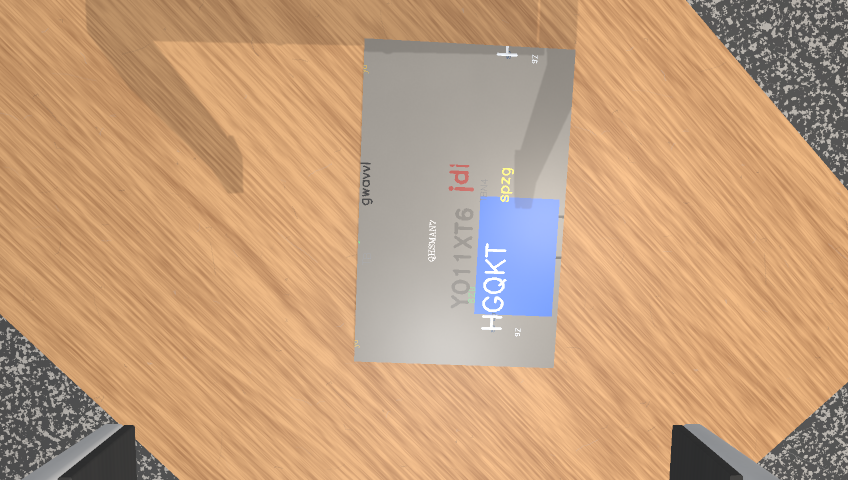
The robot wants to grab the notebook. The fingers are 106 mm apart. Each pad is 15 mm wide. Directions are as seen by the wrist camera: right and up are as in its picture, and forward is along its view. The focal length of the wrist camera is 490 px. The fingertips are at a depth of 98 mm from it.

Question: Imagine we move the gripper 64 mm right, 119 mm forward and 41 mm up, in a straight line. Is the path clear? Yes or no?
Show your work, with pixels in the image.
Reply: Path of the gripper's tip: [407, 458] to [561, 245]
Height above the table: 143 mm to 22 mm
Nothing is in the way.
Answer: Yes
